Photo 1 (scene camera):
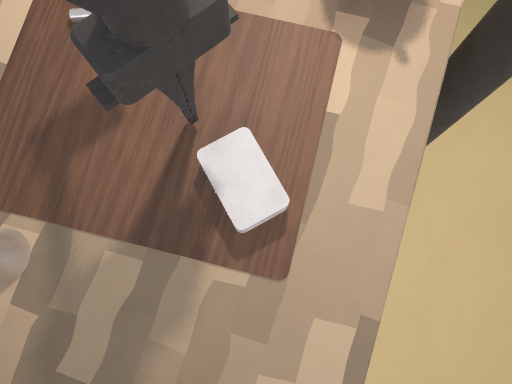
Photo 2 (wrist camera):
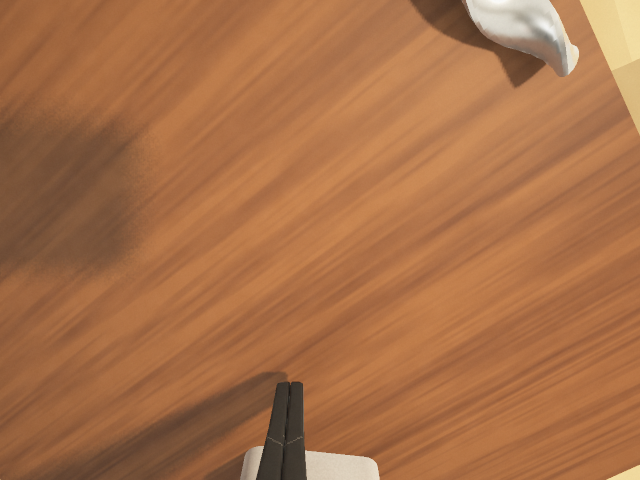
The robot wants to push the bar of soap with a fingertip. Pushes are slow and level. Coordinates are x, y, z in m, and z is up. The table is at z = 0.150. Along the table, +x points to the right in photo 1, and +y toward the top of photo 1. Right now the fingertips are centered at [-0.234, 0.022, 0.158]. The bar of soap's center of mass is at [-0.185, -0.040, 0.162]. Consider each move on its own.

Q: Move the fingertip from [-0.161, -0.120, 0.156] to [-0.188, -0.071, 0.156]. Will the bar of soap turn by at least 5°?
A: Yes.

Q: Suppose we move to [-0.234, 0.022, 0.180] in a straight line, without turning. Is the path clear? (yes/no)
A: yes

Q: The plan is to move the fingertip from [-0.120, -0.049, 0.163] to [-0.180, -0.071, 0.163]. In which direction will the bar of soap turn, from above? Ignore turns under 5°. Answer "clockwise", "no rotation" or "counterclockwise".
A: clockwise

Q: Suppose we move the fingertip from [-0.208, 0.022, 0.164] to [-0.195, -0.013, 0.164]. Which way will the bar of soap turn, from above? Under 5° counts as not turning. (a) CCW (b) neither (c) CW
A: b

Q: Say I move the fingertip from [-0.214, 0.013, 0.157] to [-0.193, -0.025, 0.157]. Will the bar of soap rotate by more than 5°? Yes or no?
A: No

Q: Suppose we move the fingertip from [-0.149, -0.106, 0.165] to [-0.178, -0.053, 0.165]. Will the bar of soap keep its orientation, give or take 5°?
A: Yes.

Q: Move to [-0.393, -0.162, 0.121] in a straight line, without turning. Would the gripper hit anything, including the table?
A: Yes.

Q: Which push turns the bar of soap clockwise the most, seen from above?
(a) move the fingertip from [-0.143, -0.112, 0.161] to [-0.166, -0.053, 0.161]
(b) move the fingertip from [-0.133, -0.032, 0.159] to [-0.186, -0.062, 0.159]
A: (b)

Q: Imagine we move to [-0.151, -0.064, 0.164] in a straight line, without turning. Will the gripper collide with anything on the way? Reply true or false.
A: true
